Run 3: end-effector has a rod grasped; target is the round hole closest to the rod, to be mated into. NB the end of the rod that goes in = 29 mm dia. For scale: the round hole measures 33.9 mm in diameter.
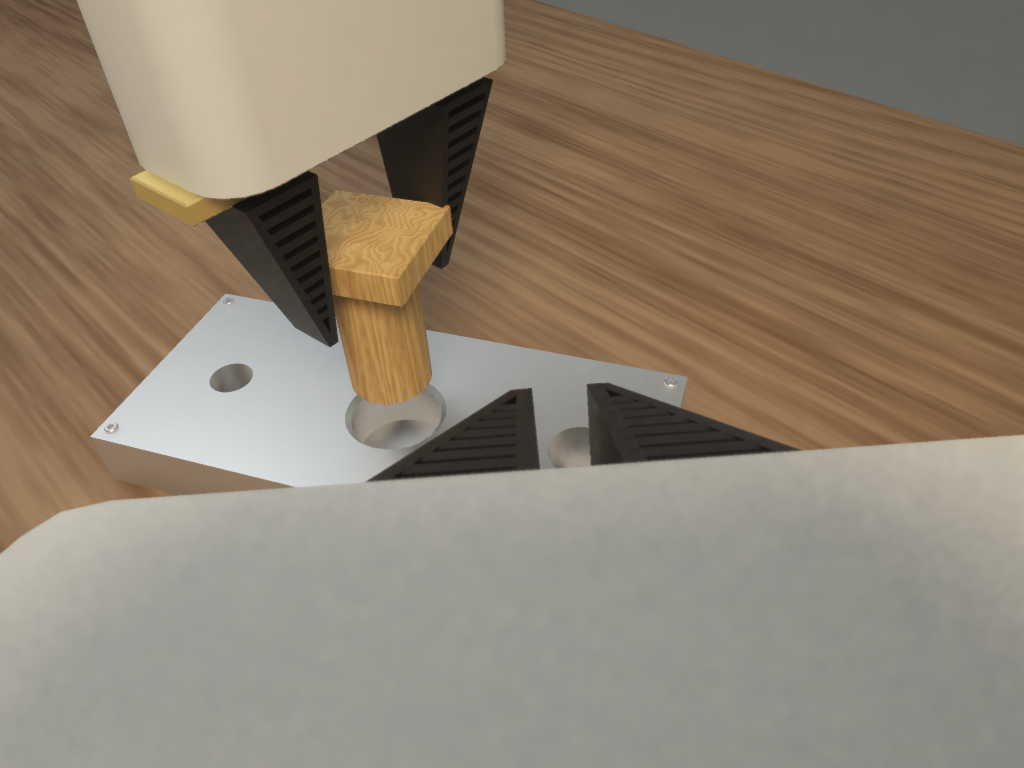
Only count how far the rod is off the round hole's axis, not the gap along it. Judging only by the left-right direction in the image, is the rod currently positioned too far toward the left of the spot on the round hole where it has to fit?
No
